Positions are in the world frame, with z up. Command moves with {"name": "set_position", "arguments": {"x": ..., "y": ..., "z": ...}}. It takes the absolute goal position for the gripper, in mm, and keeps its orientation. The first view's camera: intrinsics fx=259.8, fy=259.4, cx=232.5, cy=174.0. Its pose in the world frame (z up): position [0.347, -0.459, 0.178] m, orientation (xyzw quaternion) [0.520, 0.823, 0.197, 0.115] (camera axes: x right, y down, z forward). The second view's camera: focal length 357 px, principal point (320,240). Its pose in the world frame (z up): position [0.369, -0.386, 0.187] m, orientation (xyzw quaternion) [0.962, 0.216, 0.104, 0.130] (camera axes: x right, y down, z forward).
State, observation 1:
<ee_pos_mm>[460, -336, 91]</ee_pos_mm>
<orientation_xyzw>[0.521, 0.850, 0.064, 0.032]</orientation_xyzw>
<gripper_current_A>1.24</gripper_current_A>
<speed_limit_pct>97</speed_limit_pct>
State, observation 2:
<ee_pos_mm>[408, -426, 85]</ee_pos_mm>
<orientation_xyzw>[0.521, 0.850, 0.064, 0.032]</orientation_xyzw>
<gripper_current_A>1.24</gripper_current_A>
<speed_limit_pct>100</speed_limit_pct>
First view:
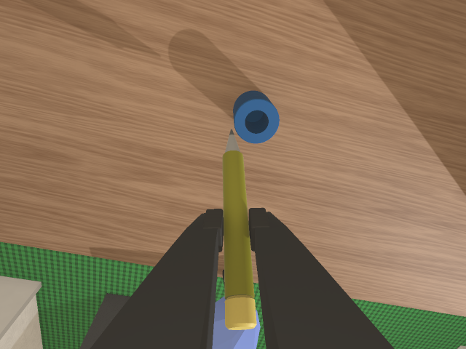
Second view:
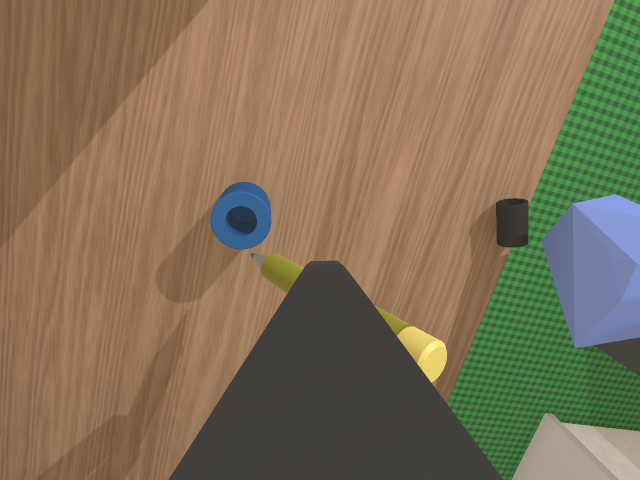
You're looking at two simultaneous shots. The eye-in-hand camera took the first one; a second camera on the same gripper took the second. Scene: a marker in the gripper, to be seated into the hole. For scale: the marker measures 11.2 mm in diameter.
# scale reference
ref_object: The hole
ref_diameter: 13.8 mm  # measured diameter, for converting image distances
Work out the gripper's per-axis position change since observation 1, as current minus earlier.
[-52, -90, -6]

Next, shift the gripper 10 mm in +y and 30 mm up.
{"name": "set_position", "arguments": {"x": 408, "y": -416, "z": 115}}

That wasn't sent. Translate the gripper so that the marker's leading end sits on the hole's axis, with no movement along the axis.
{"name": "set_position", "arguments": {"x": 398, "y": -414, "z": 85}}
